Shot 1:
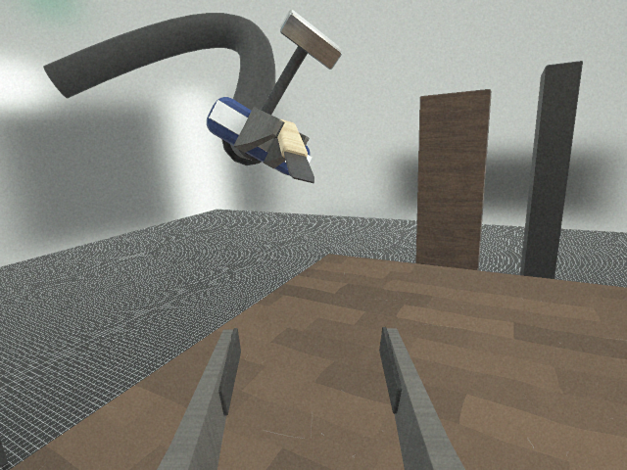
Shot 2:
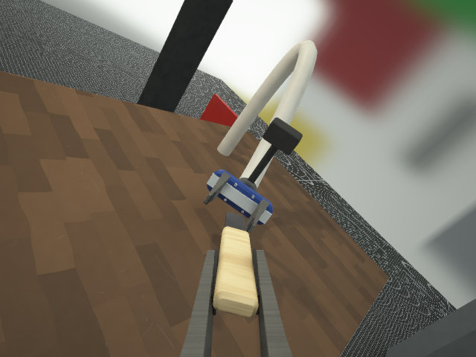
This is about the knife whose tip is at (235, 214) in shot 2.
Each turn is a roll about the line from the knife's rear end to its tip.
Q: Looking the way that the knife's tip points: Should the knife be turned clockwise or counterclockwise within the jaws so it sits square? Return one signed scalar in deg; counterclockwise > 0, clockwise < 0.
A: 16

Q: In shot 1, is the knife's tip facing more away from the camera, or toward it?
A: toward

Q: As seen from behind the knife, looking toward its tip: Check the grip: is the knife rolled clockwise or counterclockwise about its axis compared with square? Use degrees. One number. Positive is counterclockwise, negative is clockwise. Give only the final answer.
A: -16

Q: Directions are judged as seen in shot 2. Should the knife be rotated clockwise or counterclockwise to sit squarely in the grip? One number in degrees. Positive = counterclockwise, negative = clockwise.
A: 16
